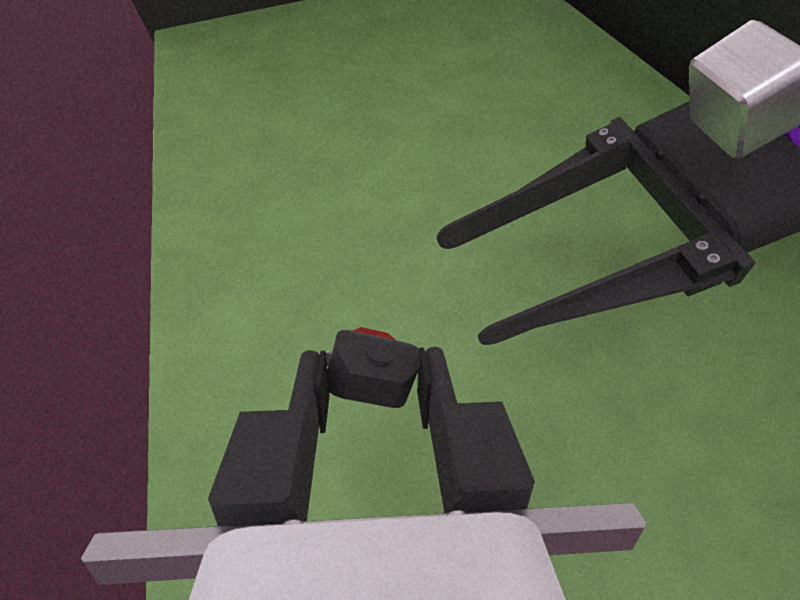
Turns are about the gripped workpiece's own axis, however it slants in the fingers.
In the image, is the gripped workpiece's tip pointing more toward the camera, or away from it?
Away
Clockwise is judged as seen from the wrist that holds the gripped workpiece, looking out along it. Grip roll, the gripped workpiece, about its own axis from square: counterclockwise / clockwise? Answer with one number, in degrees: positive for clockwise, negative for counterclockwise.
15
